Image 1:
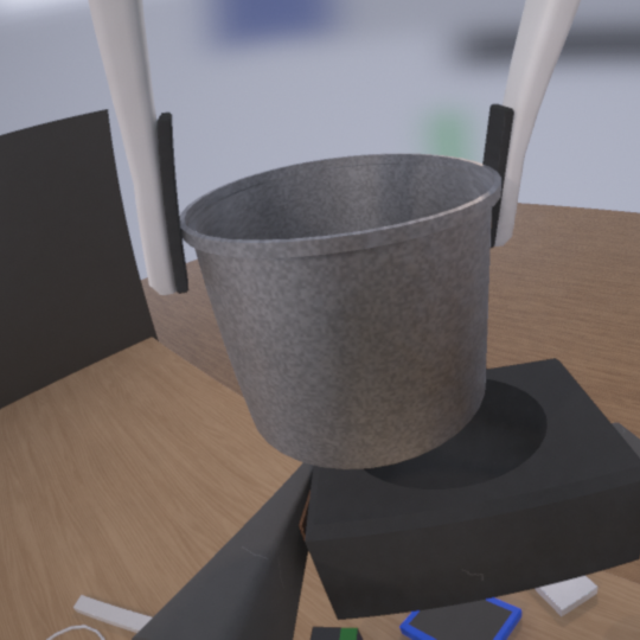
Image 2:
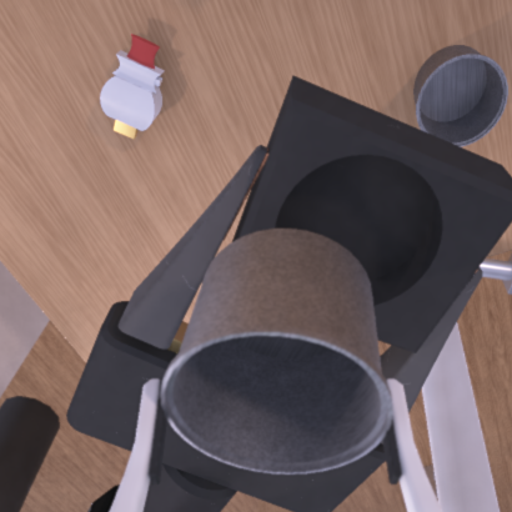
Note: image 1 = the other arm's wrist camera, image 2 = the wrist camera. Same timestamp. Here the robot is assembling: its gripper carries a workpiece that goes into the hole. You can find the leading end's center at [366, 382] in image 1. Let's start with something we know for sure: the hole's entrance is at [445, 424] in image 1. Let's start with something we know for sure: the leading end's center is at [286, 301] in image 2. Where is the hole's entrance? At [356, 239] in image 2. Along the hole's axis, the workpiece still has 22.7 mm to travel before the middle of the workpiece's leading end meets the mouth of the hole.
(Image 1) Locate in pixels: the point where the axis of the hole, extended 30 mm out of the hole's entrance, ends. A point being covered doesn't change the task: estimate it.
[433, 313]
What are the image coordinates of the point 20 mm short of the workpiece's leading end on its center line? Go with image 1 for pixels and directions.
[352, 295]
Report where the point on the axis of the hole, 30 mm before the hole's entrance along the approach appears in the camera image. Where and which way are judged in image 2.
[365, 290]
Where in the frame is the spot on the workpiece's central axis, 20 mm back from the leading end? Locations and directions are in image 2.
[280, 351]
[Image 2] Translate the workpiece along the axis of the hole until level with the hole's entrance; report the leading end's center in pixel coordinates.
[287, 262]
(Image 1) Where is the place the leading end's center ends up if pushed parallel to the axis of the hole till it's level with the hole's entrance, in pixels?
[383, 470]
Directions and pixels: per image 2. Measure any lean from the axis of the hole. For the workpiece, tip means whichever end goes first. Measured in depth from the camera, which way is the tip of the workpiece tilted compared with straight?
Toward the camera
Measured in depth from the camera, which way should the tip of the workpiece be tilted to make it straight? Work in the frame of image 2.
Away from the camera
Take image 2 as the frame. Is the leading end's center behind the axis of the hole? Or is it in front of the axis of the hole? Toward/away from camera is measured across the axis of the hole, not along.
Behind
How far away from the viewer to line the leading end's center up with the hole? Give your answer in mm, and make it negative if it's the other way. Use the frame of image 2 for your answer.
-6
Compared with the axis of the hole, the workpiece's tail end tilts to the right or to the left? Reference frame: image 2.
Left
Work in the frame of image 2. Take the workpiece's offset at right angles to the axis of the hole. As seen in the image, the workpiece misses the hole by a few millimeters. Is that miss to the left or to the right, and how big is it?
To the left, 22 mm
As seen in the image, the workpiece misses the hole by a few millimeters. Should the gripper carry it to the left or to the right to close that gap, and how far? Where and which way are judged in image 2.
To the right, 22 mm
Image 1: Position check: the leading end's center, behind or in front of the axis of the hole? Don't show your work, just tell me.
In front
